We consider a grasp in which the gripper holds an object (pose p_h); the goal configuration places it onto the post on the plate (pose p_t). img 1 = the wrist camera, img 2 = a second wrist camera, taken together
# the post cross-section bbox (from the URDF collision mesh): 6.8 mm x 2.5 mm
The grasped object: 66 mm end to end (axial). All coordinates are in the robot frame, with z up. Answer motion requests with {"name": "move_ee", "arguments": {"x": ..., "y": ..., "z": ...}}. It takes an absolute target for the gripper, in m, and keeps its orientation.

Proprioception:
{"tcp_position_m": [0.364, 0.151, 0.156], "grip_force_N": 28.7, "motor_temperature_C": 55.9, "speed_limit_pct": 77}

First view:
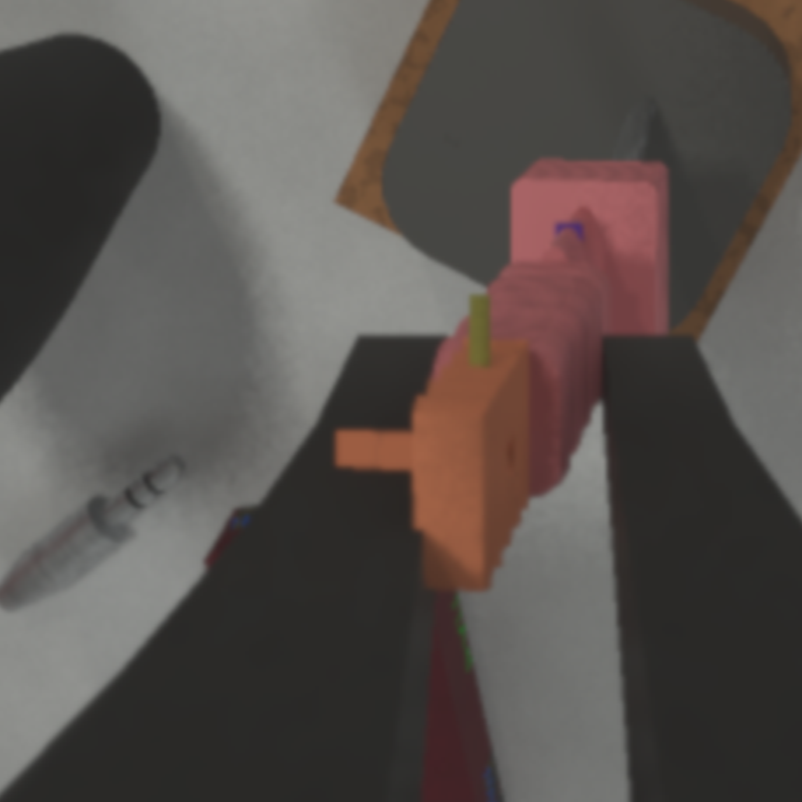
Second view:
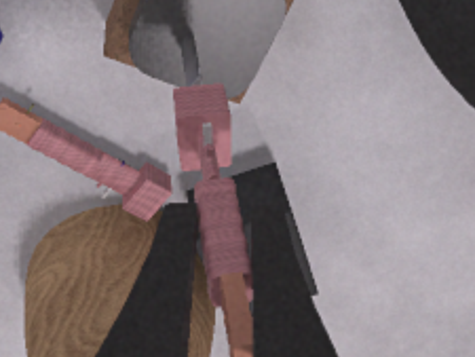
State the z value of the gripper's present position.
0.156 m
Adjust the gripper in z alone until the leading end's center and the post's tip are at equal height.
{"name": "move_ee", "arguments": {"x": 0.364, "y": 0.151, "z": 0.145}}
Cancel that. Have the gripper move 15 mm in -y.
{"name": "move_ee", "arguments": {"x": 0.364, "y": 0.136, "z": 0.156}}
